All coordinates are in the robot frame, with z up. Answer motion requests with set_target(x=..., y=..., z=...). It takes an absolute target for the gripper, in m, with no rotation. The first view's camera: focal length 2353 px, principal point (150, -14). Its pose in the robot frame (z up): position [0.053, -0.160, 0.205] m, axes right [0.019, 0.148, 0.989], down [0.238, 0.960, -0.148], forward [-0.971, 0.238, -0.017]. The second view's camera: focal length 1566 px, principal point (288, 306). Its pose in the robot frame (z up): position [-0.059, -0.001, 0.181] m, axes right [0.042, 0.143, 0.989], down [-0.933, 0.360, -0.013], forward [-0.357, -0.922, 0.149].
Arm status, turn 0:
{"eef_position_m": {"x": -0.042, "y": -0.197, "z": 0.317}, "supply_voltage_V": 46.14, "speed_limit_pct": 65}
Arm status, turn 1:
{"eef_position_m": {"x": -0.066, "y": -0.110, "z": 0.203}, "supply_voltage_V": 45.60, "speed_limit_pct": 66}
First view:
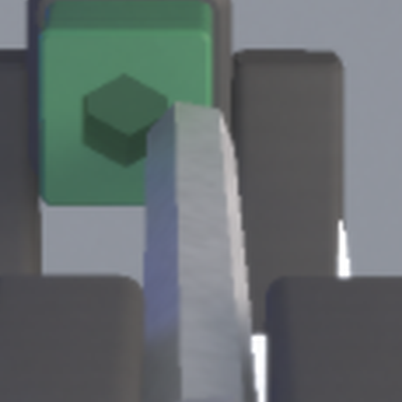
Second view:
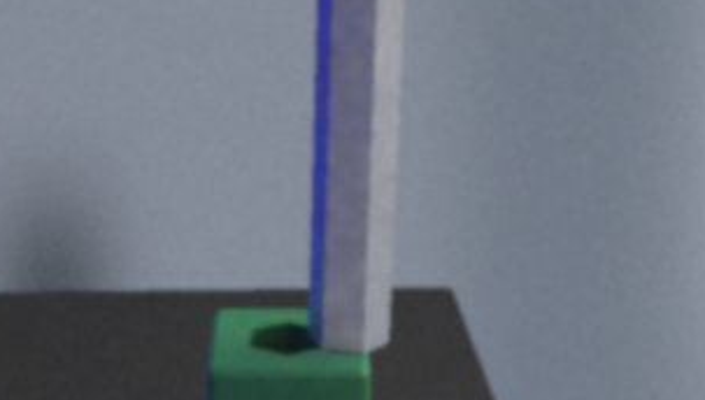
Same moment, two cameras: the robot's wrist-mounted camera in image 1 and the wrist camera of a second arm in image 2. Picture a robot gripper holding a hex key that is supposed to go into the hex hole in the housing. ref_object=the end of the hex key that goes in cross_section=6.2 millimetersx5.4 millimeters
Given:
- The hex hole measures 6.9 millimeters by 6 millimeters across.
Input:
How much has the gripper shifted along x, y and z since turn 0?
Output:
{"x": -0.024, "y": 0.087, "z": -0.114}

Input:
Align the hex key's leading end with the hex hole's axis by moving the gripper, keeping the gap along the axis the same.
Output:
set_target(x=-0.066, y=-0.112, z=0.199)
